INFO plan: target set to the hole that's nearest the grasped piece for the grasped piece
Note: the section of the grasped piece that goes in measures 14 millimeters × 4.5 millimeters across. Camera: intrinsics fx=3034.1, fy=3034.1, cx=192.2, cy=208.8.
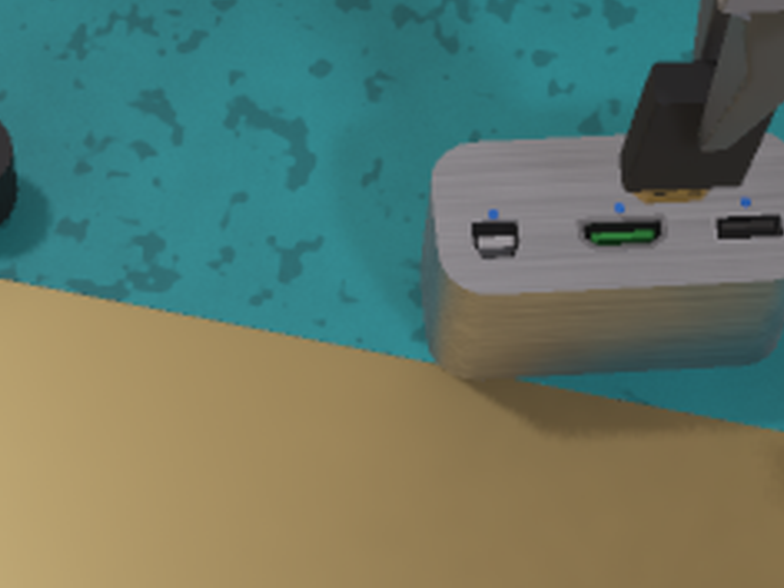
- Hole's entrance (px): [622, 233]
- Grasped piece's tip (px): [671, 191]
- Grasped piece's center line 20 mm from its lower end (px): [690, 145]
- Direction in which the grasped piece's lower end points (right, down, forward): [-0.01, 0.38, 0.92]
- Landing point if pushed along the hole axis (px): [652, 264]
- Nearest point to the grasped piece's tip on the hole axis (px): [641, 159]
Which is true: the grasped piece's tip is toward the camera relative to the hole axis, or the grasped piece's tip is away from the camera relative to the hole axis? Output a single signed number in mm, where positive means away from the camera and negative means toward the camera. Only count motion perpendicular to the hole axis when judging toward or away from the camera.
-5
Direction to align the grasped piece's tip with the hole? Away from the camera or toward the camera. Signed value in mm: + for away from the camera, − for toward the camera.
5
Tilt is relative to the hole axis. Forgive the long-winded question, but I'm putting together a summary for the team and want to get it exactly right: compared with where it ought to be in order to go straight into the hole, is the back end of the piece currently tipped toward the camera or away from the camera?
Toward
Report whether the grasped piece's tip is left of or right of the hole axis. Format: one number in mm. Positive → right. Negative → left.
7
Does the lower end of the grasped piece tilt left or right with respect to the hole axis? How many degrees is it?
3 degrees left
